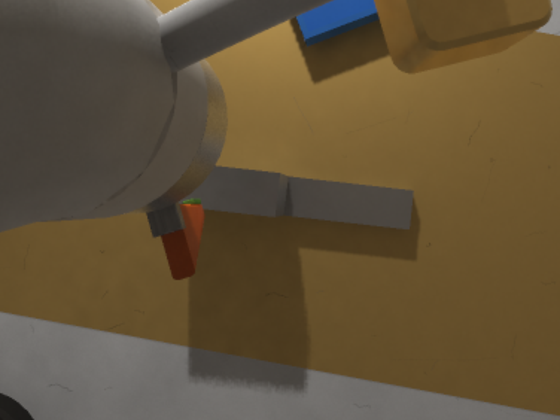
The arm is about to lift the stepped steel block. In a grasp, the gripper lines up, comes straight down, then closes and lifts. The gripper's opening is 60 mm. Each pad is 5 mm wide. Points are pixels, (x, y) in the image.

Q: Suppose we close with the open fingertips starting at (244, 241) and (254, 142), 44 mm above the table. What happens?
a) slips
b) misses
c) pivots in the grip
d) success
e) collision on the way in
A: d
